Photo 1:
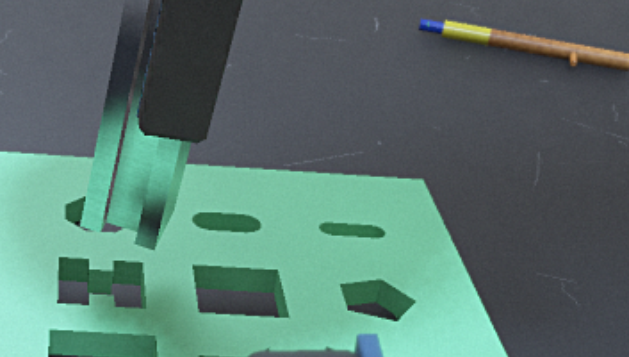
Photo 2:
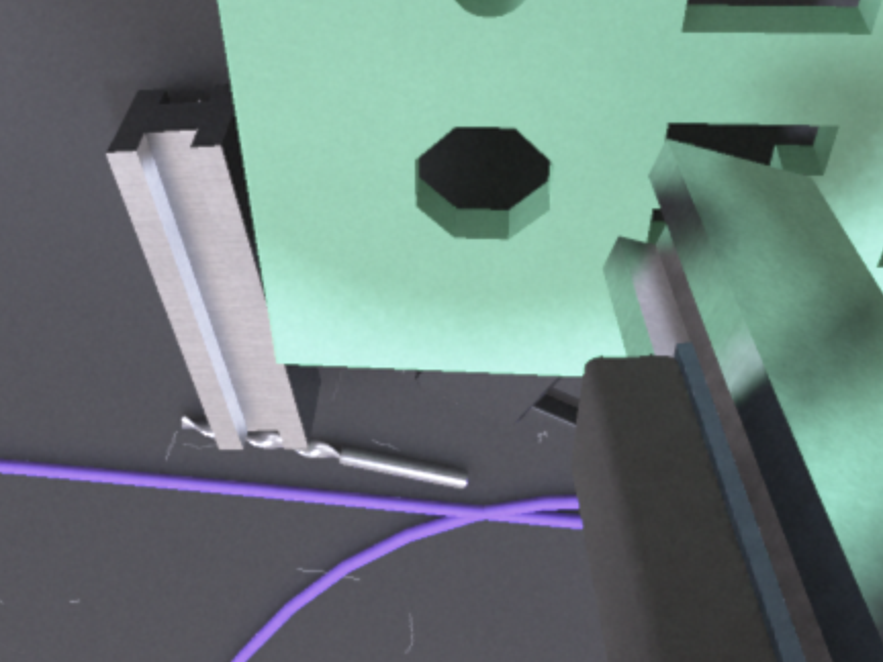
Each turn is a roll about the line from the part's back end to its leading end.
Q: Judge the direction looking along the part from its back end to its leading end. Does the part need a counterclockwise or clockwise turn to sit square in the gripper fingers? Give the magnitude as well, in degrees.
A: 16.6° counterclockwise
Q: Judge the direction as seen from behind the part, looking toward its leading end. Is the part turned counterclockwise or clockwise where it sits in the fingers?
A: clockwise
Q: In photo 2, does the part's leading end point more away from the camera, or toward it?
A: away
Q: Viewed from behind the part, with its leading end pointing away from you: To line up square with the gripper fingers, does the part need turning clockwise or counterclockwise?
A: counterclockwise
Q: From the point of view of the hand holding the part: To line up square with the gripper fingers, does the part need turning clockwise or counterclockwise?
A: counterclockwise
